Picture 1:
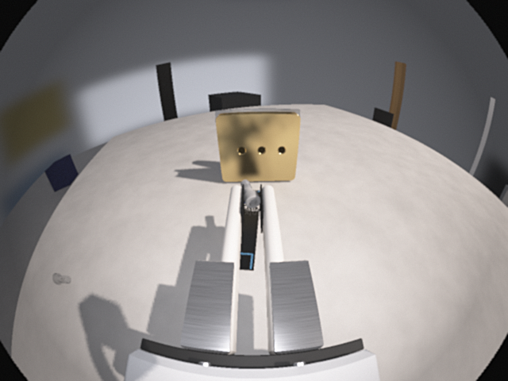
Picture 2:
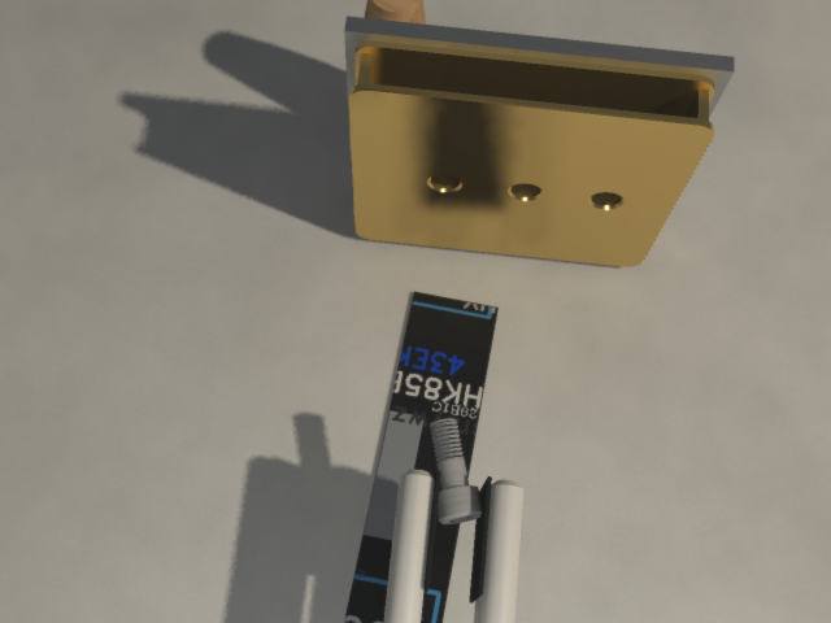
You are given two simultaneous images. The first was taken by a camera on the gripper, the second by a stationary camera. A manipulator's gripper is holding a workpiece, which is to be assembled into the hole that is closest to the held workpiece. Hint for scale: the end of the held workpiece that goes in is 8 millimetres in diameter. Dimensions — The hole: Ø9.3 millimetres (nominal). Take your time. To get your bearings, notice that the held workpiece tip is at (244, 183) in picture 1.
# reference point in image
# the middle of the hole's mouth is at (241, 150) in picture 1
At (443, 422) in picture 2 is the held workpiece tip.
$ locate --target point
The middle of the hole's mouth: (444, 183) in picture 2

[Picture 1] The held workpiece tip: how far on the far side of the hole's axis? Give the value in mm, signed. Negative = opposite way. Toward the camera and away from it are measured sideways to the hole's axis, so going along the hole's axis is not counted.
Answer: -1.8
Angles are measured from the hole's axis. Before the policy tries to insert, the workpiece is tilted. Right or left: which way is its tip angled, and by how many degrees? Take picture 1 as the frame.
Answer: Left, 15.7 degrees
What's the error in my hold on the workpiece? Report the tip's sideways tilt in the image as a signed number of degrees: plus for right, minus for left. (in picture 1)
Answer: -15.7°
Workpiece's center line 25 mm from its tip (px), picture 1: (252, 200)
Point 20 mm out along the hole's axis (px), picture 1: (240, 157)
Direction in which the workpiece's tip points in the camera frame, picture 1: [-0.27, -0.59, 0.76]
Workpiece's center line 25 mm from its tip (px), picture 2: (459, 509)
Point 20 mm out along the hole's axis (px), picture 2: (438, 241)
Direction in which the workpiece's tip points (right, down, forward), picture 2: [-0.17, -0.92, 0.34]
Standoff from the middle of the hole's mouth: 76.4 mm
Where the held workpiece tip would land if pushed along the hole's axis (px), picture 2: (466, 184)
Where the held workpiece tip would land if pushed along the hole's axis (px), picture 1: (246, 150)
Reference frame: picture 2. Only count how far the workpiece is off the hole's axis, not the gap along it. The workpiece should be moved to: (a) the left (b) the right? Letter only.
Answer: a
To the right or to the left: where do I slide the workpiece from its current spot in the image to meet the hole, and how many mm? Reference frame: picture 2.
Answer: To the left, 6.6 mm
